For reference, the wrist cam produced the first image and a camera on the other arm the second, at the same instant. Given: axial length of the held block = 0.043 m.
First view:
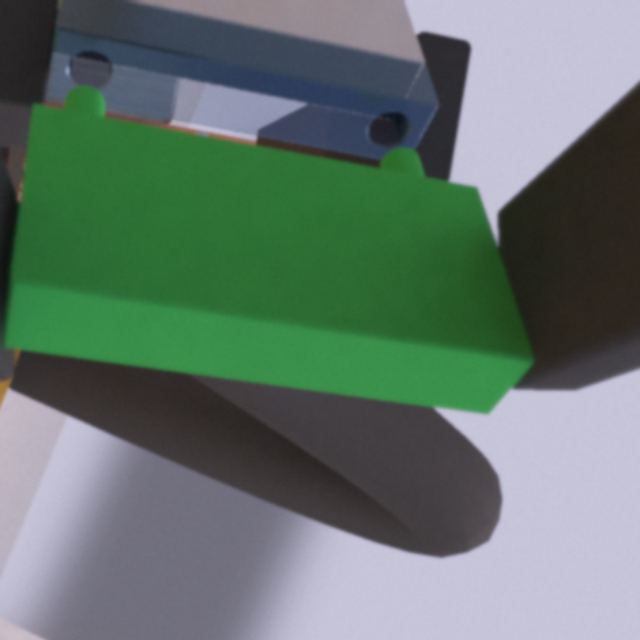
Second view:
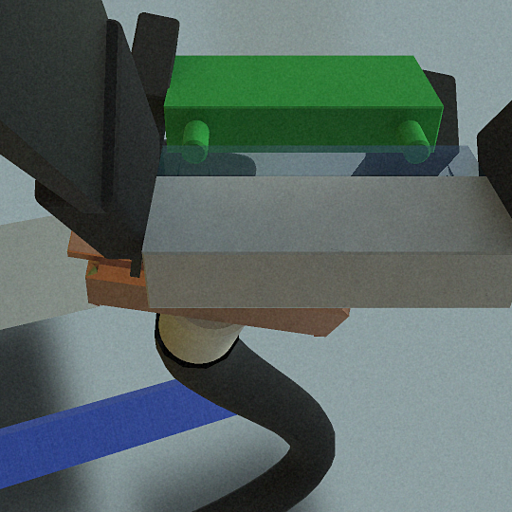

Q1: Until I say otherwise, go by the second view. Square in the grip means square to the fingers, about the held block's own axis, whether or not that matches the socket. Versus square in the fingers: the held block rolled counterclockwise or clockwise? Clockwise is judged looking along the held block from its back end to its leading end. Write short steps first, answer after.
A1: Across its leading end, its midline runs from (181, 153) to (430, 153)
Square in the fingers, that would run from (182, 130) to (423, 175)
So it's rolled about 12° clockwise
Answer: Clockwise
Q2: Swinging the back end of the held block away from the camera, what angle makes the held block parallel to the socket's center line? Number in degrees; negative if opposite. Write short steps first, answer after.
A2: Leading end at (306, 153)
30 mm back along its center line: (296, 95)
If it were straight, that would be at (296, 95)
The difference has a component of 0.4 px away from the camera
At about 3.77 px/mm, that's 0.4 / 3.77 = 0.1 mm
Its back end leans asin(0.1 / 30) = 0° that way
Answer: 0
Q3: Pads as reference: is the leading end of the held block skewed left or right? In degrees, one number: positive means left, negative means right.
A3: 1
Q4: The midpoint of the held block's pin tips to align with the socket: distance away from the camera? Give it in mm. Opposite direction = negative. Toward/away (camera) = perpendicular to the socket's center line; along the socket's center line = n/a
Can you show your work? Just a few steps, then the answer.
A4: The second view: leading end at (306, 153), socket at (312, 170)
The first view: leading end at (246, 131), socket at (243, 101)
Let g be the gap along the axis, d the offset away from the second view's camera, and s the offset to the right in the second view
s ≈ -0.8 mm
In the second view it looks 3.8 mm out along the axis: 0.51 g - 0.86 d - 0.01 s = 3.8
In the first view it looks -0.1 mm across the axis (right is positive): 0.58 d + 0.82 s = -0.1
Solving: g = 9.1 mm, d = 1.0 mm
Answer: -1.0
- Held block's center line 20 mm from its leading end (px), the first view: (257, 223)
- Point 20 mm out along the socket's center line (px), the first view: (253, 186)
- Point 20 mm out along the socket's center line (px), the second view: (304, 125)
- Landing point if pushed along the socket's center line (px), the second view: (309, 175)
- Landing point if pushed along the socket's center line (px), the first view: (242, 94)
